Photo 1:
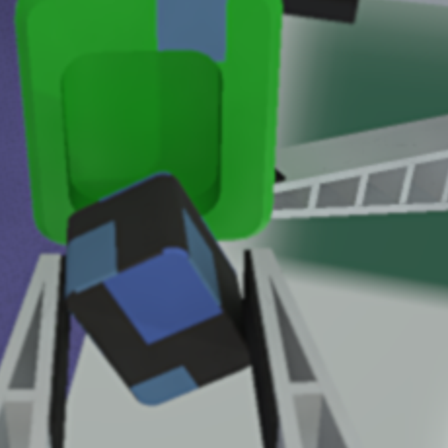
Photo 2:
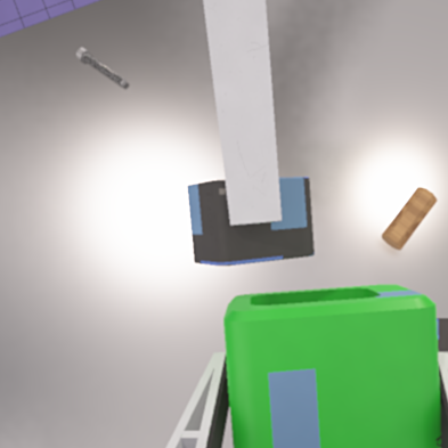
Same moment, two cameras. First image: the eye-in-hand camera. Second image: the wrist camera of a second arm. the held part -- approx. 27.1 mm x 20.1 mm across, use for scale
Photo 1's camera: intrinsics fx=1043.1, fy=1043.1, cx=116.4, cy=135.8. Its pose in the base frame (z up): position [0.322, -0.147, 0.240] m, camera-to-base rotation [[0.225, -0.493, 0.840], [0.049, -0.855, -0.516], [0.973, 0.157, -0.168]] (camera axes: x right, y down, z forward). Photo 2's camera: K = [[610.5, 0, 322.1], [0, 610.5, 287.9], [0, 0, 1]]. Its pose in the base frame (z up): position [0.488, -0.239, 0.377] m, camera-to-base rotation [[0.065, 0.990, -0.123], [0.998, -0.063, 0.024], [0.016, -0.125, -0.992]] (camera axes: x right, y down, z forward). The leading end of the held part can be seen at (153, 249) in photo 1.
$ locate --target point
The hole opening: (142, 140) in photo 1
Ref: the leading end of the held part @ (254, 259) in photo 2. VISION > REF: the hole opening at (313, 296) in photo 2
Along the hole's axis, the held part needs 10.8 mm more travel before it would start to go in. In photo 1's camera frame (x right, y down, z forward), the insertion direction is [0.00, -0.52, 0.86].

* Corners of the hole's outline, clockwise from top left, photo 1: (58, 53), (223, 48), (220, 219), (70, 223)
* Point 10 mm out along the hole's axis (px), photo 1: (144, 172)
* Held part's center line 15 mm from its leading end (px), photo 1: (159, 309)
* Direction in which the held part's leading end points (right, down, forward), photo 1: [-0.03, -0.52, 0.85]
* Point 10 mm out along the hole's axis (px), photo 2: (310, 258)
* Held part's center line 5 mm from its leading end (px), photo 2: (252, 240)
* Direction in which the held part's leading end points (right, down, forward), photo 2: [0.07, 0.99, 0.13]
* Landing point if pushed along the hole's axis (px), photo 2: (257, 300)
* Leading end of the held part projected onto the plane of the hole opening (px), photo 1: (151, 212)
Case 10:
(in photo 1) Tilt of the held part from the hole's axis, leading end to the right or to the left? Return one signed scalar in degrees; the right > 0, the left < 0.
-2
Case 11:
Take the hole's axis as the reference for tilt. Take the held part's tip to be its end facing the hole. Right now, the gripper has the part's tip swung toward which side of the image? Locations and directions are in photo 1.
Left
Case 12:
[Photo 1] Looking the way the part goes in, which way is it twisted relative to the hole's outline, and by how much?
Counterclockwise, 27°
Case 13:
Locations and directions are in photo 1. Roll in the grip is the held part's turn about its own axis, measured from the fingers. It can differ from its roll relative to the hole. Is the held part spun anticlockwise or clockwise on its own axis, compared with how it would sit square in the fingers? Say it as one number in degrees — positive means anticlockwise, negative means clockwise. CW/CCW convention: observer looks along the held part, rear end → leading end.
27
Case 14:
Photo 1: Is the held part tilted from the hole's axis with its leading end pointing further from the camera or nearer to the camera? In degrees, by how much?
1° nearer
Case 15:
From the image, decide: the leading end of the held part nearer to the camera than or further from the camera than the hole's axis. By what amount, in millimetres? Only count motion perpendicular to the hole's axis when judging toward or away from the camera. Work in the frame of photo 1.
15 mm further
